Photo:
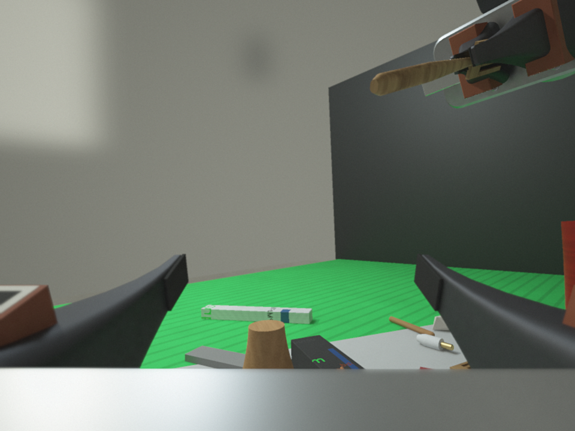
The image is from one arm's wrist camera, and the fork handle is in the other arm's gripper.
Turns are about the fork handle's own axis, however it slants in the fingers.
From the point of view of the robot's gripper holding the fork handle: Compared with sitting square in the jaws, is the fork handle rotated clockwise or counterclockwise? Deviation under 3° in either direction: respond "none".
counterclockwise
